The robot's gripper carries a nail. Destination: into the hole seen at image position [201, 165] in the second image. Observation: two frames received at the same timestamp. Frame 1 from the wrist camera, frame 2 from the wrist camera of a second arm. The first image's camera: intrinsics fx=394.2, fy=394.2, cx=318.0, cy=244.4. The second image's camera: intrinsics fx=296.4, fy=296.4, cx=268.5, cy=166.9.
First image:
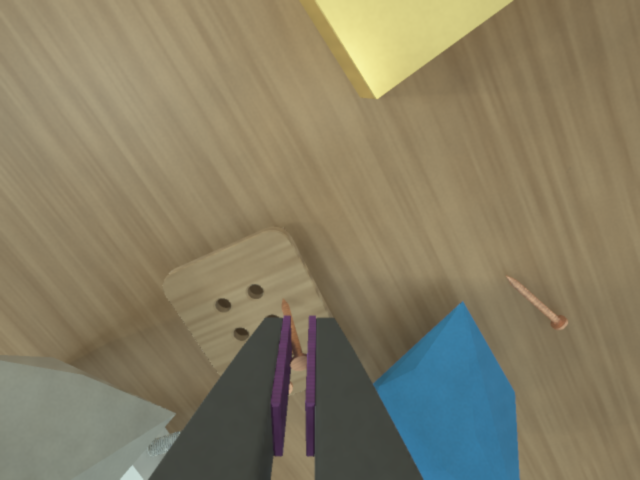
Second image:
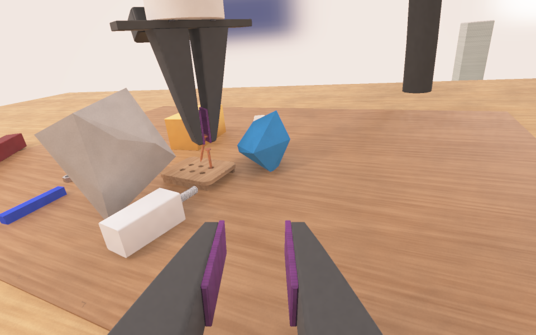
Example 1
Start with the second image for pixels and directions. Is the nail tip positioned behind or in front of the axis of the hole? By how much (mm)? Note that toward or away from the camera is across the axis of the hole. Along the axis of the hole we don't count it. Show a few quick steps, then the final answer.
The second image: tip at (200, 162), hole at (201, 165)
The first image: tip at (283, 298), hole at (272, 322)
Let g be the gap along the axis, d the offset away from the second image's camera, and s the offset to the right in the second image
s ≈ 0.3 mm
In the second image it looks 3.7 mm out along the axis: 0.93 g + 0.36 d = 3.7
In the first image it looks -7.9 mm out along the axis: 0.54 g - 0.83 d + 0.11 s = -7.9
Solving: g = 0.2 mm, d = 9.7 mm
So: behind, 9.7 mm
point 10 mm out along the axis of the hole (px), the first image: (268, 340)
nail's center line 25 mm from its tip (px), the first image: (299, 356)
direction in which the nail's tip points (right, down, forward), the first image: [-0.24, -0.50, 0.83]
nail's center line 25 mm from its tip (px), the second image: (204, 137)
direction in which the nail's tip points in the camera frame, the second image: [-0.23, 0.90, 0.36]
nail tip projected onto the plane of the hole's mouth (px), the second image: (200, 162)
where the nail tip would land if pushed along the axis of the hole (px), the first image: (283, 298)
